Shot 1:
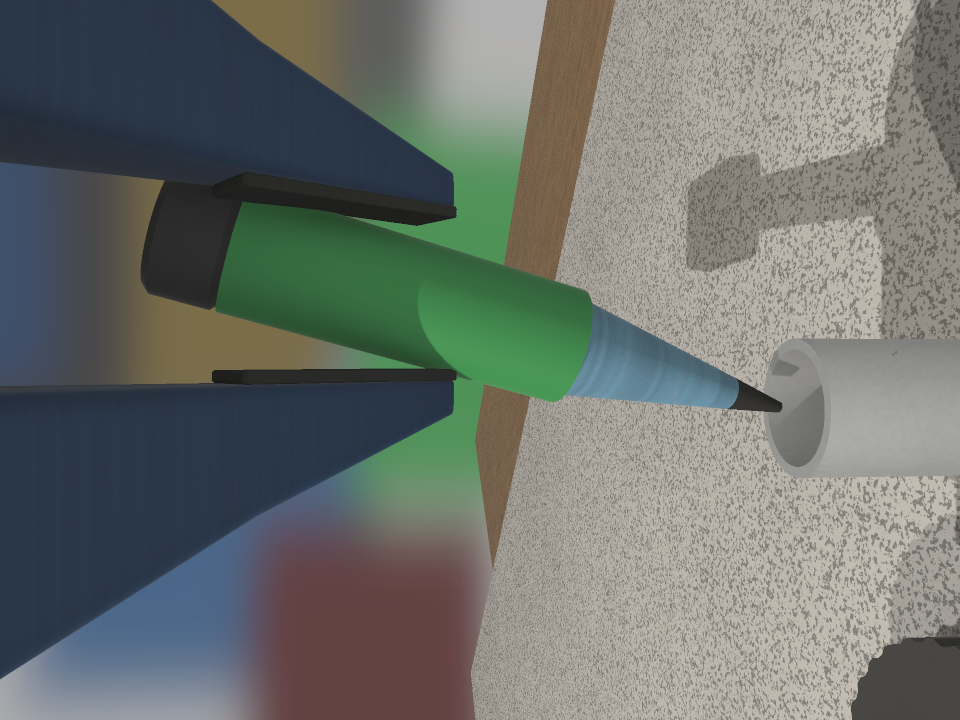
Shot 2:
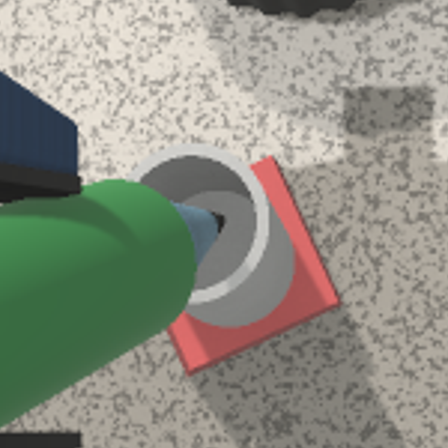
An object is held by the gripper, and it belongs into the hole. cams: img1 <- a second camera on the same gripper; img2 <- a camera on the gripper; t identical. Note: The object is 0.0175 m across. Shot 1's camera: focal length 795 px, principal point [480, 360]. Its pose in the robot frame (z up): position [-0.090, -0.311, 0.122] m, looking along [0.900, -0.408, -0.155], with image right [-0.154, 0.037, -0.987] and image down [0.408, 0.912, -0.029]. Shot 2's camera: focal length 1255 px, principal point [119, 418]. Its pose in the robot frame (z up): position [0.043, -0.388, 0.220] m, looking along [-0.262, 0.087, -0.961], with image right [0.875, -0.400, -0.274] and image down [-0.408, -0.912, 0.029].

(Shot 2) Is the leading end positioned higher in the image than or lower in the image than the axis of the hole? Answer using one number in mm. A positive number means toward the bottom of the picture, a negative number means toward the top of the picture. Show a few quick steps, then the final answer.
Leading end at [219, 220], hole at [188, 223]
Gap along the axis ≈ 0.4 mm
Pushed straight in, it lands at [219, 221]
Its miss has a component of 1.2 px toward the top of the picture
Scale that way ≈ 7.43 px/mm
Offset = 1.2 / 7.43 = 0.2 mm
Answer: -0.2

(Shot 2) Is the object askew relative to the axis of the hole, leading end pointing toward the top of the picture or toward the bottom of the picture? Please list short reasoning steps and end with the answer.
Leading end at [219, 220]
50 mm back along its center line: [74, 280]
If it were straight, that would be at [149, 139]
The difference has a component of 133.8 px toward the bottom of the picture
At about 10.36 px/mm, that's 133.8 / 10.36 = 12.9 mm
Its back end leans asin(12.9 / 50) = 15° that way, so its leading end points toward the top of the picture
Answer: Up

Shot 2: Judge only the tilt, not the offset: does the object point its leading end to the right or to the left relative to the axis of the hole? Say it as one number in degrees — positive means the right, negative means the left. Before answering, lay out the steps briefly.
Leading end at [219, 220]
50 mm back along its center line: [74, 280]
If it were straight, that would be at [149, 139]
The difference has a component of 80.1 px to the left
At about 10.12 px/mm, that's 80.1 / 10.12 = 7.9 mm
Its back end leans asin(7.9 / 50) = 9° that way, so its leading end points to the right
Answer: +9
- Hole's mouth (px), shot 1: [794, 407]
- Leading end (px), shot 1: [779, 407]
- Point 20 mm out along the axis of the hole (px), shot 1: [669, 408]
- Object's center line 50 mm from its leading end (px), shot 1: [491, 324]
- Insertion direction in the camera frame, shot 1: [1.00, 0.00, 0.09]
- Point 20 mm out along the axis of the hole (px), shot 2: [162, 198]
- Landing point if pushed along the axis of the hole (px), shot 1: [781, 407]

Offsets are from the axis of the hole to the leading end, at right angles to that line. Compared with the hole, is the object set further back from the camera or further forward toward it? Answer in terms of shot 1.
Further back
